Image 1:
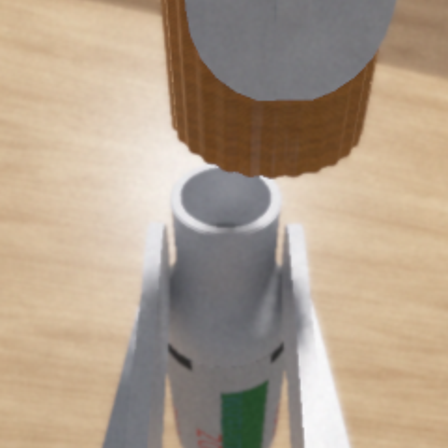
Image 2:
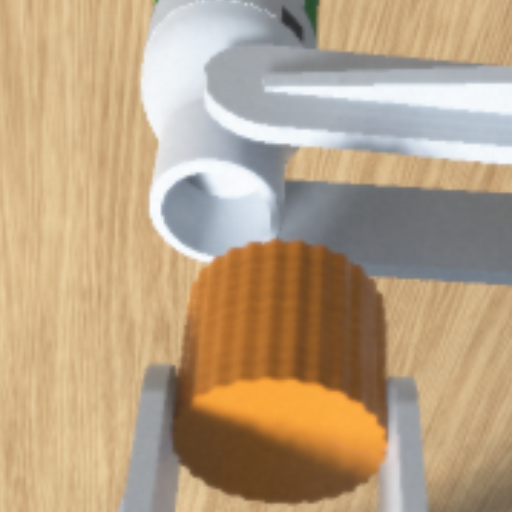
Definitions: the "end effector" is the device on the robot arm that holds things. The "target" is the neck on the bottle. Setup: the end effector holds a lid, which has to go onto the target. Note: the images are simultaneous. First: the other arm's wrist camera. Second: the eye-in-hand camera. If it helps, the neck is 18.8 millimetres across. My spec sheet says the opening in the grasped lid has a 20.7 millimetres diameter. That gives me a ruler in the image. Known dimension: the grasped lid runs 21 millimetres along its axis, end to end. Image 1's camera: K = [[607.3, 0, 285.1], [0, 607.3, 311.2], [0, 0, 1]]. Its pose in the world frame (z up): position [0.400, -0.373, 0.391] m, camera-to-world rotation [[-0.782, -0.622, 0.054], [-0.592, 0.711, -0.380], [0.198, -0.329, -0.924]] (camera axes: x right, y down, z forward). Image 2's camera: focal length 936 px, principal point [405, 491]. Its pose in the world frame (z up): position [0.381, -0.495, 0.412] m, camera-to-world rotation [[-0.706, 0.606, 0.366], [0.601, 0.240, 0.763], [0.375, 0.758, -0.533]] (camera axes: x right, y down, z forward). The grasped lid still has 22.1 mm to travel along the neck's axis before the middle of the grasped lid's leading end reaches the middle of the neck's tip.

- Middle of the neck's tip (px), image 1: [226, 195]
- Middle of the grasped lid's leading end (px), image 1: [267, 117]
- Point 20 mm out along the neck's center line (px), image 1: [225, 87]
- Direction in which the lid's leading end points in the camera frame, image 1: [-0.07, 0.63, 0.77]
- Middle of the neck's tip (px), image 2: [216, 216]
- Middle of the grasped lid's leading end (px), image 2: [288, 313]
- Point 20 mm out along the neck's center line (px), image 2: [205, 320]
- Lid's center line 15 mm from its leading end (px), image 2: [282, 407]
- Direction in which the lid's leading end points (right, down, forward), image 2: [-0.02, -0.84, 0.54]
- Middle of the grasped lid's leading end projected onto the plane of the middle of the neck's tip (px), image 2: [293, 196]
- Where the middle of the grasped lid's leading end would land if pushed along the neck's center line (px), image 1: [260, 239]

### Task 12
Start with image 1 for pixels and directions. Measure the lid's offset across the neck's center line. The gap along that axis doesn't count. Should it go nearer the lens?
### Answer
No

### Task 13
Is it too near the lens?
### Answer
Yes

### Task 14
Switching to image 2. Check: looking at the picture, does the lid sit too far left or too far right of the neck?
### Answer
Too far right
